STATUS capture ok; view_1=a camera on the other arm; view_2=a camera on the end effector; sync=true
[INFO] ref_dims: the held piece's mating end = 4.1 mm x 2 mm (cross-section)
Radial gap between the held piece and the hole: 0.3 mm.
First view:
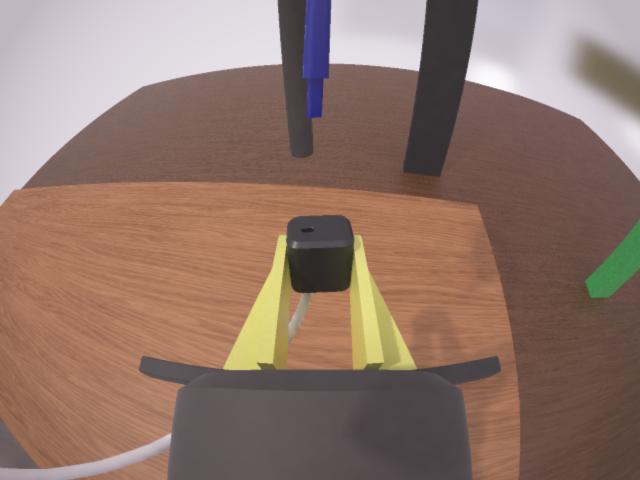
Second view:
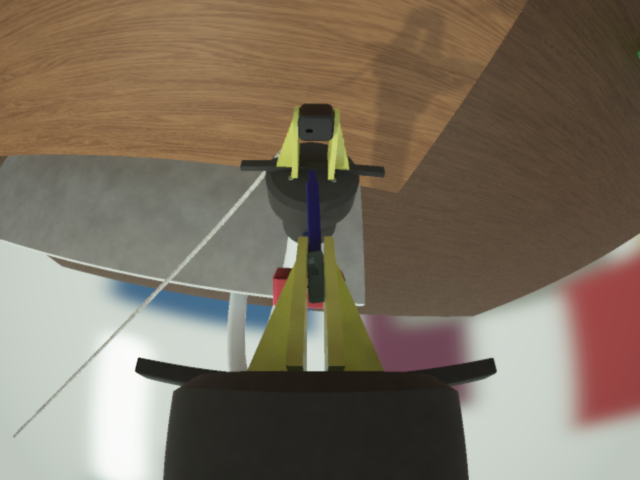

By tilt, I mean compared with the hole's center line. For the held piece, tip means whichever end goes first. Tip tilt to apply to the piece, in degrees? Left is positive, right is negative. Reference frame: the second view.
-2.9°
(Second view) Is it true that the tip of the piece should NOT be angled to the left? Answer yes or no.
yes
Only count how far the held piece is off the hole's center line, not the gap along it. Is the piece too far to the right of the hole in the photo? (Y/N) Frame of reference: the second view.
Y
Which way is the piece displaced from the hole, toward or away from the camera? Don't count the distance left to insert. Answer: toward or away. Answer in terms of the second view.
away
